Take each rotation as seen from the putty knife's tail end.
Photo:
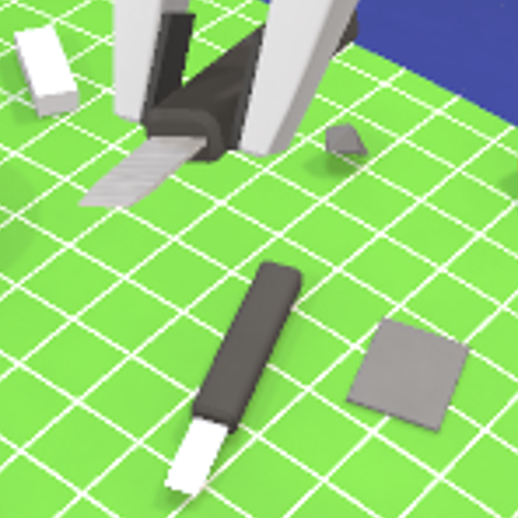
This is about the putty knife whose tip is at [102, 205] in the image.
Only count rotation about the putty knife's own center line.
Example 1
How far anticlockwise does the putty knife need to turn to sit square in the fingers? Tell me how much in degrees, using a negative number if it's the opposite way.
+13.9
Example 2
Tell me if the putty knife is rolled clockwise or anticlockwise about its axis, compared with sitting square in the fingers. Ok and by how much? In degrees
clockwise, 13.9 degrees
